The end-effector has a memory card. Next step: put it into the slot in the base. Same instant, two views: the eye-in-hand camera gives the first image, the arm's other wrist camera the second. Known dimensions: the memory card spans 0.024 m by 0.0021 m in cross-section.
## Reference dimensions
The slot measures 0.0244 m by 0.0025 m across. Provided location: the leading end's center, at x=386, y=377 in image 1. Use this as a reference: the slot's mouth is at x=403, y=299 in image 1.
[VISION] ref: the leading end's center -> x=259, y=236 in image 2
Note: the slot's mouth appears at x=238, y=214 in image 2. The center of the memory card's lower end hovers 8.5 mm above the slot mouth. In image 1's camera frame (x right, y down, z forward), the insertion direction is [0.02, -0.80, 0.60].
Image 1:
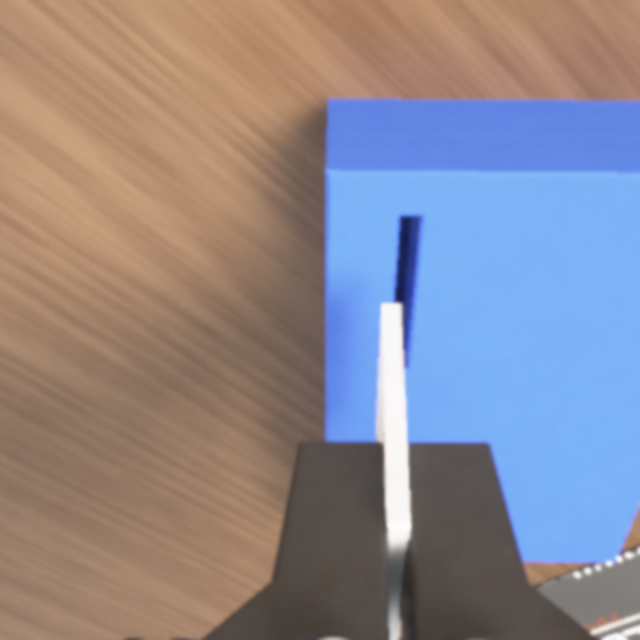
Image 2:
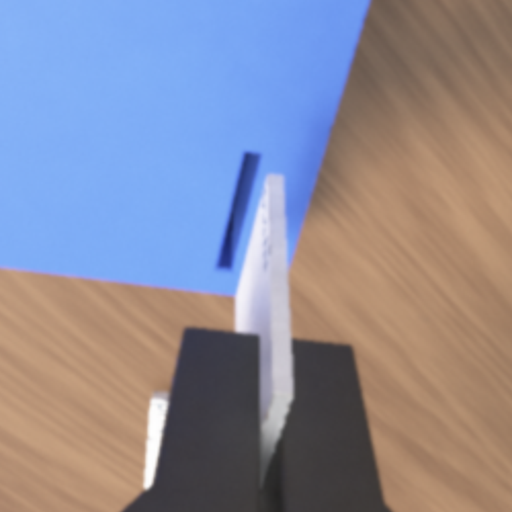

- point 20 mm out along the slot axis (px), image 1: x=409, y=416
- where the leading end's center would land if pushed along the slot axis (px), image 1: x=385, y=330
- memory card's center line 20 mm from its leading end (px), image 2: x=261, y=364
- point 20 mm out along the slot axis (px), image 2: x=237, y=330

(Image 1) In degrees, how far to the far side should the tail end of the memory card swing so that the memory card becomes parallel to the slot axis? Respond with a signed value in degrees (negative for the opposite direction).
0.0

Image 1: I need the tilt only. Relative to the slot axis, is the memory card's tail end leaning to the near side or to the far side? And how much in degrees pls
0.0°

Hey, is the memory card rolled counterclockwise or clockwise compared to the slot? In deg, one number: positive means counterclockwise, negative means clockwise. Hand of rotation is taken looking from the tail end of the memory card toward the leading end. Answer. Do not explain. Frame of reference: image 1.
0.5
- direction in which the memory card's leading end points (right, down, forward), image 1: [0.02, -0.80, 0.60]

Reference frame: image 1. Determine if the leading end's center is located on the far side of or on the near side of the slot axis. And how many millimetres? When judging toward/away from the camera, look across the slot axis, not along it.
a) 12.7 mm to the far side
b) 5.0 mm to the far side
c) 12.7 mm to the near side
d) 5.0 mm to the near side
b

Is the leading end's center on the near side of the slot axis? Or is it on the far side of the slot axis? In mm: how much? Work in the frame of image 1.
5.0 mm to the far side
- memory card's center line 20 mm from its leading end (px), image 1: x=390, y=503

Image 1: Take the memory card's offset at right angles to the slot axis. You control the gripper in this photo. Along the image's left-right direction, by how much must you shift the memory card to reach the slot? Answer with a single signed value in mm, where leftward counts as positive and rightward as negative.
-2.5 mm

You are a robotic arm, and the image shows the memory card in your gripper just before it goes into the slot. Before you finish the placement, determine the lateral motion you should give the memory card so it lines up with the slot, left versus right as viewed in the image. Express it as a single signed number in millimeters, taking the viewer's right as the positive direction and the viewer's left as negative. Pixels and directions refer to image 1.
+2.5 mm
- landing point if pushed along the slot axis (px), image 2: x=258, y=191
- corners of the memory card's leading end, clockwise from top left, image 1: x=382, y=302, x=400, y=302, x=390, y=441, x=375, y=441
